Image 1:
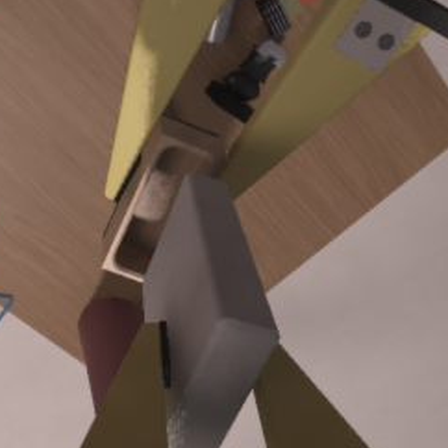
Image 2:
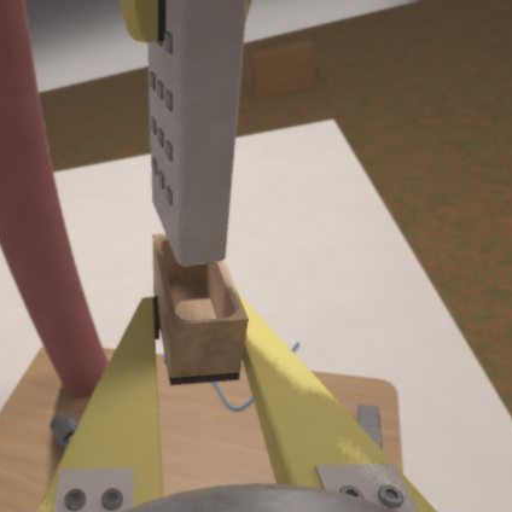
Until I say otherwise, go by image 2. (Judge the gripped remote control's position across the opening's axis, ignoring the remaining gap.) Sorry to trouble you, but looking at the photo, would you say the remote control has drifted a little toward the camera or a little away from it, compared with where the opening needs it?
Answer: toward
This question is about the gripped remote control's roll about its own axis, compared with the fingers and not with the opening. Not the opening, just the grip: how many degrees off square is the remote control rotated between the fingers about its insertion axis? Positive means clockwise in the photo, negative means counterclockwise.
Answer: 20°
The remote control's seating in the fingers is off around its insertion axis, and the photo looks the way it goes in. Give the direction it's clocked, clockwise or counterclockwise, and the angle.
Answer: clockwise, 20°
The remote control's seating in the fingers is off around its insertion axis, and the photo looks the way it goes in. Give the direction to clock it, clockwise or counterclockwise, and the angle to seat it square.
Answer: counterclockwise, 20°
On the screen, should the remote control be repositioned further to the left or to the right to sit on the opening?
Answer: It should be repositioned further to the right.
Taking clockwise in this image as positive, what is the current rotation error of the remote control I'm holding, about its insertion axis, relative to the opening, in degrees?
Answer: -4°
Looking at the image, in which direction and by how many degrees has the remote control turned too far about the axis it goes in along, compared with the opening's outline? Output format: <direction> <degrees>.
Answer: counterclockwise 4
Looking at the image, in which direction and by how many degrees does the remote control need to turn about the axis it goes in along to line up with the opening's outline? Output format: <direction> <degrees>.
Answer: clockwise 4
